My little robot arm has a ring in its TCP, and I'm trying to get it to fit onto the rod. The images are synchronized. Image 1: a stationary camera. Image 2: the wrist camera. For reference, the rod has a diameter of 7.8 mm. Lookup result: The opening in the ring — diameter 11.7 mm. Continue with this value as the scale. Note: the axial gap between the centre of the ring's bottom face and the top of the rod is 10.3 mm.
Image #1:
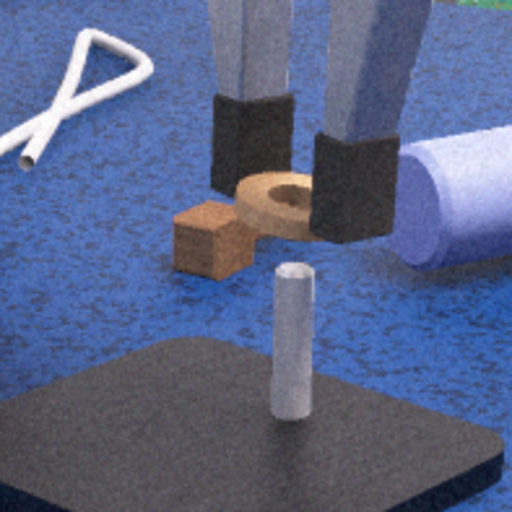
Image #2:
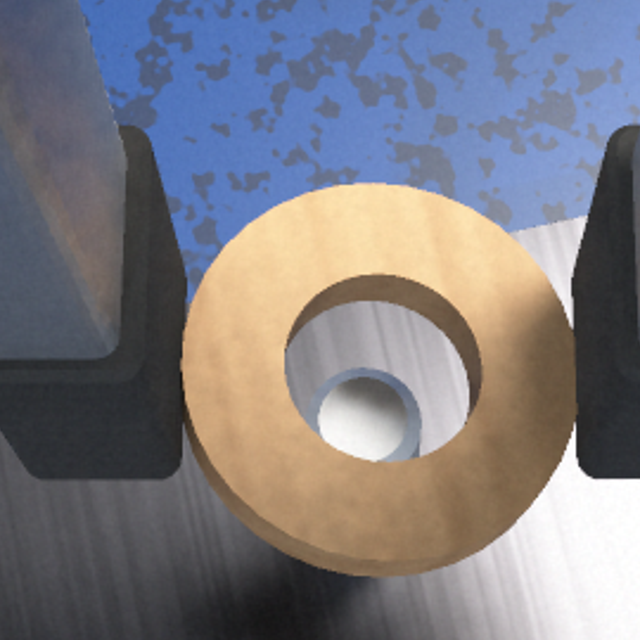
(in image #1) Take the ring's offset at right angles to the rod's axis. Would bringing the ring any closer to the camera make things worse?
Yes

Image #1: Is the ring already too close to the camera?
Yes

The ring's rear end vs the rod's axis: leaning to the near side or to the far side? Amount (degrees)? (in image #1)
4° to the near side

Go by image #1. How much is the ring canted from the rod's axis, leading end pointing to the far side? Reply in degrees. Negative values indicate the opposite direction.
4

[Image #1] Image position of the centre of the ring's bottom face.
x=294, y=216

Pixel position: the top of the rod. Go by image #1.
x=295, y=267

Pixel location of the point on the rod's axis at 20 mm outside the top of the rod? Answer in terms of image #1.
x=298, y=164

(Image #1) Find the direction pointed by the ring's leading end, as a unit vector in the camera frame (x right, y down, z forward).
[-0.11, 0.79, 0.60]

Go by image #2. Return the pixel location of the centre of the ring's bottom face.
x=374, y=390

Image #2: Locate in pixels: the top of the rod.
x=363, y=419

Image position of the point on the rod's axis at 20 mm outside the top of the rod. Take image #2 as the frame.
x=360, y=319

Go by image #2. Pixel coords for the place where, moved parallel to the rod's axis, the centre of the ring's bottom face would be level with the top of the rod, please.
x=374, y=436

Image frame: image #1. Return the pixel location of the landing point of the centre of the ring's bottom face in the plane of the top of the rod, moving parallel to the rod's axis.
x=292, y=269

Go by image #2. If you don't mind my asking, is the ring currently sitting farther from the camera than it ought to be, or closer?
closer

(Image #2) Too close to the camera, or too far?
Too close.
